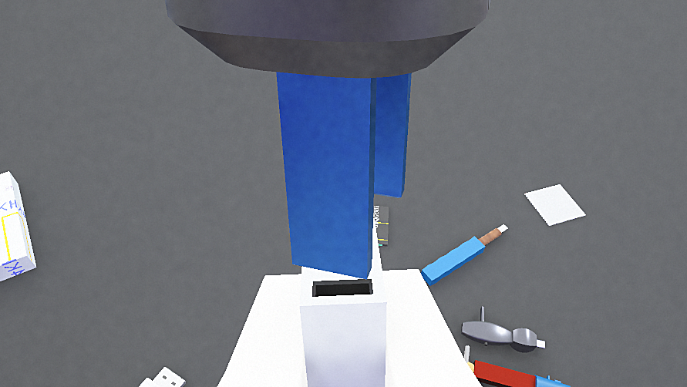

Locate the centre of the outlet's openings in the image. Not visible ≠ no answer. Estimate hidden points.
(341, 256)
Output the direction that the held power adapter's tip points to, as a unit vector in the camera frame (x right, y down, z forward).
[0.01, 0.86, 0.52]
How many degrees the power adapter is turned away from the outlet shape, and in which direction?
20° clockwise
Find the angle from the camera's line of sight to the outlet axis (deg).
52°
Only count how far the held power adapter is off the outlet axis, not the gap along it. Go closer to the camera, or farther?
Farther.
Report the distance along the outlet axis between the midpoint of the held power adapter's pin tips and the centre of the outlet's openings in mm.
16.9 mm
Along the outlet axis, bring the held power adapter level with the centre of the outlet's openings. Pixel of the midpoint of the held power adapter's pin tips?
(357, 353)
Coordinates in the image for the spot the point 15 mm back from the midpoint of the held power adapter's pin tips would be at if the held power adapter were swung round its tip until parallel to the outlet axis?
(350, 64)
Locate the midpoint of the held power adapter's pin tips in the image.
(354, 226)
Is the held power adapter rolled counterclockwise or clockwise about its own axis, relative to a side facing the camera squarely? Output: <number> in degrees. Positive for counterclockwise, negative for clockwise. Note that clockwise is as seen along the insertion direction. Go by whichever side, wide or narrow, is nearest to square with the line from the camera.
-17
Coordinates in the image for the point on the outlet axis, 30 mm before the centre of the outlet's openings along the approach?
(332, 37)
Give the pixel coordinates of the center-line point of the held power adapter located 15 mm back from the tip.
(354, 64)
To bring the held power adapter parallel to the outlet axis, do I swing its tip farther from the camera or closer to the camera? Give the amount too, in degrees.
0°
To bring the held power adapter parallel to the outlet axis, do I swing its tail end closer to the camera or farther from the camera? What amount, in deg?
0°
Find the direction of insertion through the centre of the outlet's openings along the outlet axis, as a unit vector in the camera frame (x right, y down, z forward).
[0.03, 0.86, 0.51]
